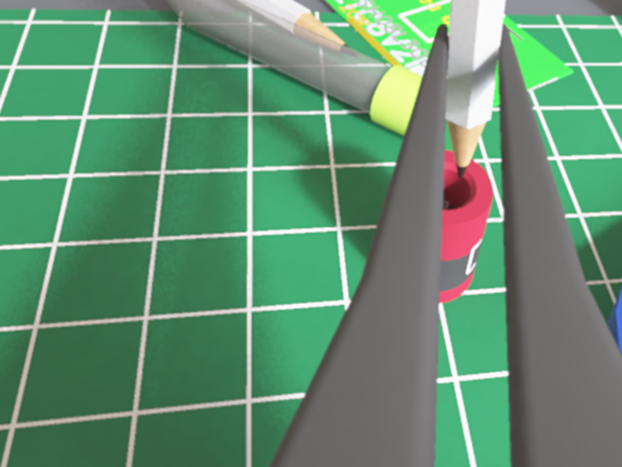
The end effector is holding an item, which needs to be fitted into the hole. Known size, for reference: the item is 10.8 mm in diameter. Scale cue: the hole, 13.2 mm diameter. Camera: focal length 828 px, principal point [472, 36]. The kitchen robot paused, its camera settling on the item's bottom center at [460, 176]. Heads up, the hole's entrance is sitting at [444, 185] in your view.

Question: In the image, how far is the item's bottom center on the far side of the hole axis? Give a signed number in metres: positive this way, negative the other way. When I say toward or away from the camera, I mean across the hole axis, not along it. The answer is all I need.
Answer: -0.0024
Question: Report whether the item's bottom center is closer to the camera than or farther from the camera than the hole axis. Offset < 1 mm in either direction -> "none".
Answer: closer
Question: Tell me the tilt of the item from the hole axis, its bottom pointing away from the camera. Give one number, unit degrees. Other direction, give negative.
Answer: +9
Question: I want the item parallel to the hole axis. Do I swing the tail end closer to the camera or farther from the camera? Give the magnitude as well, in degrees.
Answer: 9° farther
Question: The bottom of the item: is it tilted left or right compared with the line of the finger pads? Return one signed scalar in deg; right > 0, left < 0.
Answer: -4
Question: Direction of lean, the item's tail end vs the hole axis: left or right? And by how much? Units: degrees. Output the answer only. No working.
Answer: 4° left
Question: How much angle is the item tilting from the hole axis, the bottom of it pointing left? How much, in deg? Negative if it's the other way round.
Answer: -4
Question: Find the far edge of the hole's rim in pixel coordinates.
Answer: [448, 165]
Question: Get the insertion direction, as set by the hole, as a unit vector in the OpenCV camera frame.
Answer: [-0.16, 0.80, 0.58]
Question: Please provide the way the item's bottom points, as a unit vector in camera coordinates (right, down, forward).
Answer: [-0.07, 0.72, 0.70]
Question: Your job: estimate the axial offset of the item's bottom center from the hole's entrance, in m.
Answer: 0.0063
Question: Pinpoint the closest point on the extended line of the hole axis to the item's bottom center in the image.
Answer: [447, 166]
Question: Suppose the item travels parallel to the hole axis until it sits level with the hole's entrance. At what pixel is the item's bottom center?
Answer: [456, 195]
